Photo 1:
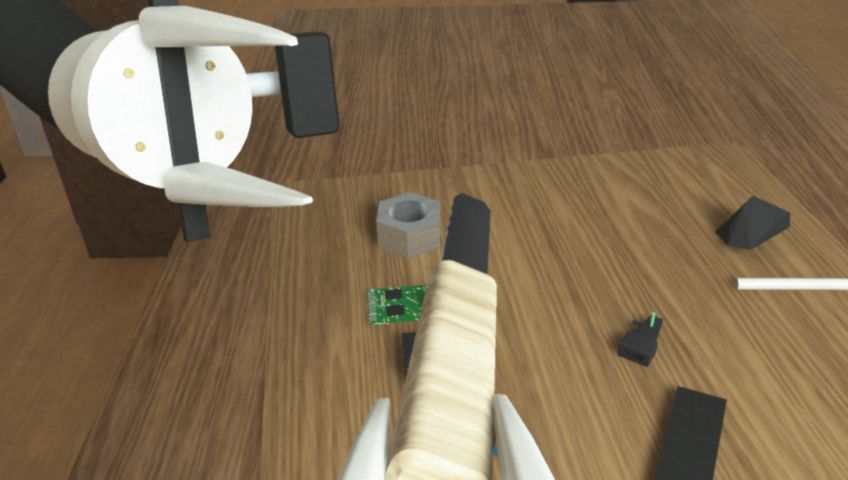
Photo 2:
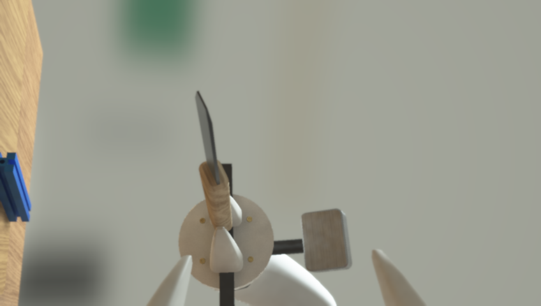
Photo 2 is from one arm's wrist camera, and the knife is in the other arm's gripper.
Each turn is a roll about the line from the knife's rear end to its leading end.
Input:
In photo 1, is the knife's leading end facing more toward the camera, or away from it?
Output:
Away
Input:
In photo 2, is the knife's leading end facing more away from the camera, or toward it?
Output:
Toward
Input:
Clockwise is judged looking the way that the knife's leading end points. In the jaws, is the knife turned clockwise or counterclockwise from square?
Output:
Clockwise
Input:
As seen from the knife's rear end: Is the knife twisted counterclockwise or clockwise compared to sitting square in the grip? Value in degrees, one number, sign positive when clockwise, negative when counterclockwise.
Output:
23
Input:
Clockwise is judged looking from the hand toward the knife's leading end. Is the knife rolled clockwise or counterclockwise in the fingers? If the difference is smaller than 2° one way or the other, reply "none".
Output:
Clockwise
